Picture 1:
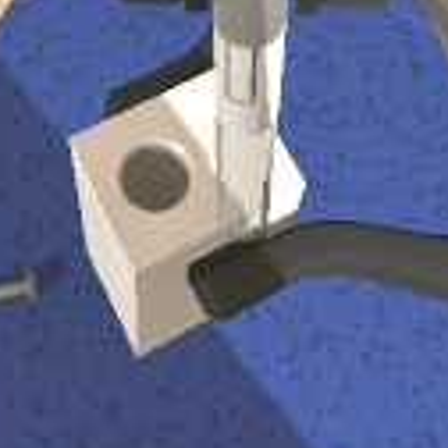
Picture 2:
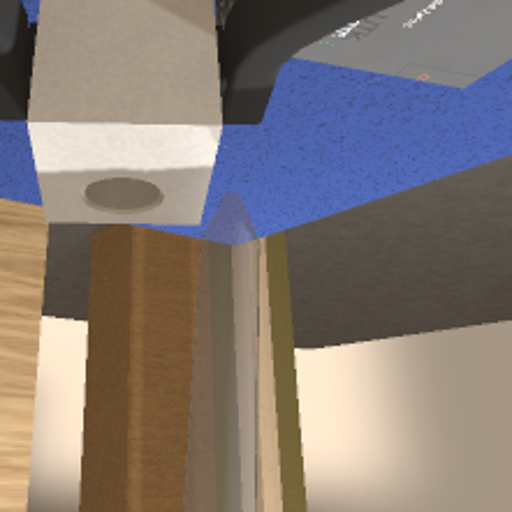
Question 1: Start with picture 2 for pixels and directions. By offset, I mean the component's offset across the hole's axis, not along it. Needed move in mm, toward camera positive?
-6.2 mm
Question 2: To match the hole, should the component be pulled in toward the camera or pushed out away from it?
Pushed out
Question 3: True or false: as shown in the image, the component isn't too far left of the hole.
True
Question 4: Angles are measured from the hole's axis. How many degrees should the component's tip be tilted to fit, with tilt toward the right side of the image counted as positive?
-6°
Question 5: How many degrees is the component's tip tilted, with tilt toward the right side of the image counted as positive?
6°
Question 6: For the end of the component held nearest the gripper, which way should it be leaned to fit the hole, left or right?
right
